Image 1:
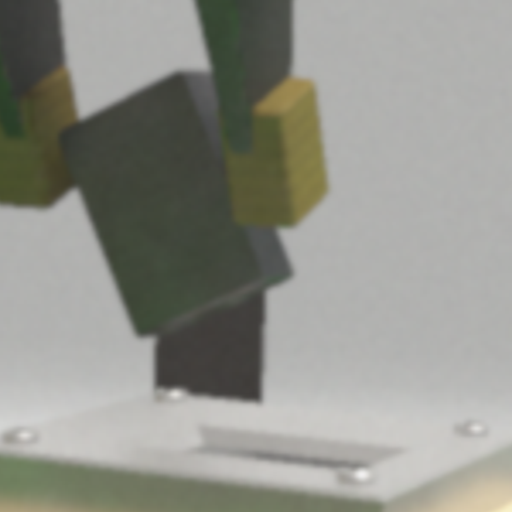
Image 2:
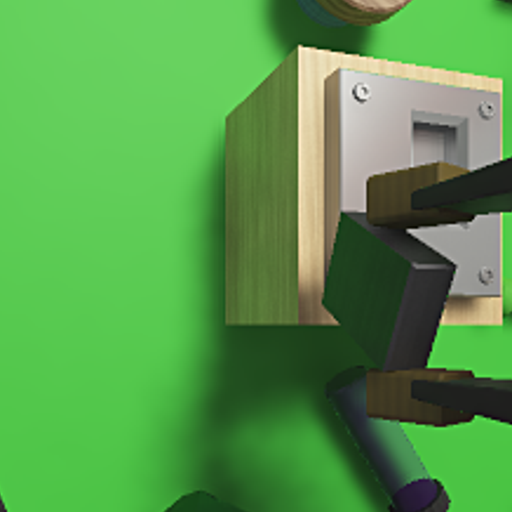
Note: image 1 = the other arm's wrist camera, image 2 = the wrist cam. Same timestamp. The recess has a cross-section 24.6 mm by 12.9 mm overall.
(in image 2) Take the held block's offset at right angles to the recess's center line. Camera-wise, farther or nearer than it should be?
Nearer

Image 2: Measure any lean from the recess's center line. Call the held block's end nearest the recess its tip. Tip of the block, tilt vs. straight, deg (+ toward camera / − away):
-9.0°

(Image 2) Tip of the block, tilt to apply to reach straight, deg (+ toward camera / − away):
9.0°

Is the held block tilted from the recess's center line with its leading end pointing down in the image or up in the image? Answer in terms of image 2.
Up

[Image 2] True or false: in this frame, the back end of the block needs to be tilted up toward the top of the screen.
True

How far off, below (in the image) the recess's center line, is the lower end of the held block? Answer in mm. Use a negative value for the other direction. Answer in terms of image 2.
+13.3
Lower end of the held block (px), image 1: (217, 309)
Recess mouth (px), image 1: (272, 447)
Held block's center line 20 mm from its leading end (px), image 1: (162, 171)
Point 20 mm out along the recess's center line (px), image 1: (278, 276)
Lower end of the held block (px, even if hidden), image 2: (349, 258)
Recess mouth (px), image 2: (440, 171)
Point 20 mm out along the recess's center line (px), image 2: (495, 151)
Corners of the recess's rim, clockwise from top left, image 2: (418, 118), (461, 124), (461, 222), (418, 219)
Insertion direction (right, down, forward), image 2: [-0.35, 0.00, 0.93]
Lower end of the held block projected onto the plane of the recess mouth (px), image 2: (325, 262)
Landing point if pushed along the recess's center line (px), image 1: (214, 393)

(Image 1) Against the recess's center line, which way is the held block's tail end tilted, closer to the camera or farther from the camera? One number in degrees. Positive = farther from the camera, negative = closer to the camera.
+12.9

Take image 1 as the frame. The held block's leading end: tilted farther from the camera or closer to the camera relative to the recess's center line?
Closer
